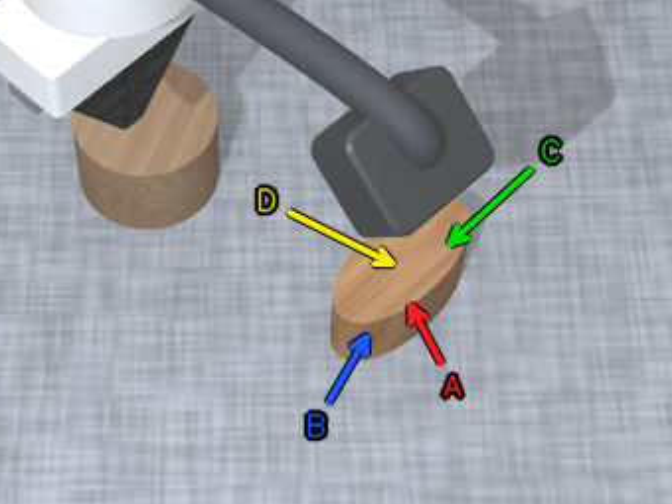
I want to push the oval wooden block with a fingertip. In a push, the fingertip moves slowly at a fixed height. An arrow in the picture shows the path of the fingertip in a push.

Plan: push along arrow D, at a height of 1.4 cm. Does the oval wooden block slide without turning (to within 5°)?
No.
